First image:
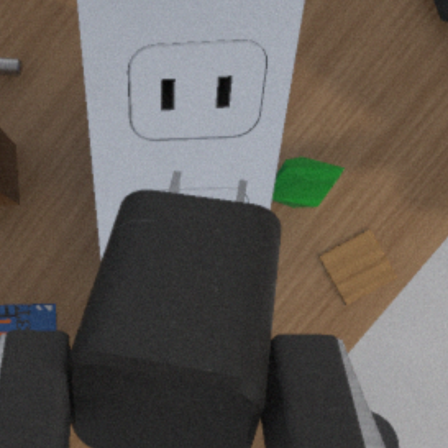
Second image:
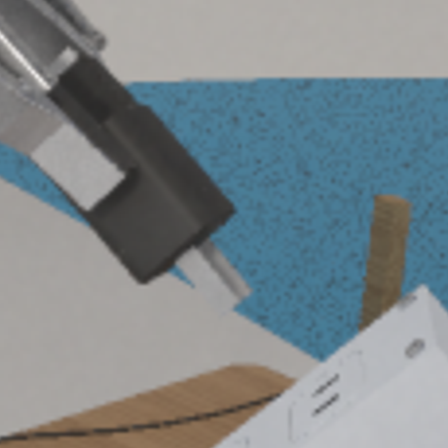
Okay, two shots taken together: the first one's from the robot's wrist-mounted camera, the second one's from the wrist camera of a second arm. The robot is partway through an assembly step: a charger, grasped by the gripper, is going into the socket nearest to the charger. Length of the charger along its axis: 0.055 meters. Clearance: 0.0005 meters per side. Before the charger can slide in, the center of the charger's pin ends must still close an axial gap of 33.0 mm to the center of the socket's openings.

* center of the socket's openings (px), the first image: [195, 93]
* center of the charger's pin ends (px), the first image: [208, 187]
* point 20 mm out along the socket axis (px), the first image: [201, 145]
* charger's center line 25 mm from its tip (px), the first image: [189, 277]
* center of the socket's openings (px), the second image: [326, 395]
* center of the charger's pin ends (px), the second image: [237, 304]
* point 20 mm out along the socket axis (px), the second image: [274, 338]
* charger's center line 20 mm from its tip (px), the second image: [185, 242]
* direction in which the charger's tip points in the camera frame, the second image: [0.64, 0.76, 0.11]
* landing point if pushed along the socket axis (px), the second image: [323, 397]
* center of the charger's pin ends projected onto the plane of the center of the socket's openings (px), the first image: [197, 96]
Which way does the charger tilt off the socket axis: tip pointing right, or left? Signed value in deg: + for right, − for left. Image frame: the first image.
11.8
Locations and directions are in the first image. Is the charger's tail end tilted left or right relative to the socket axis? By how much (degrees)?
11.8° left
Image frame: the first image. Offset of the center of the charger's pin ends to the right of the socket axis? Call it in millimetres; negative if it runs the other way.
0.4
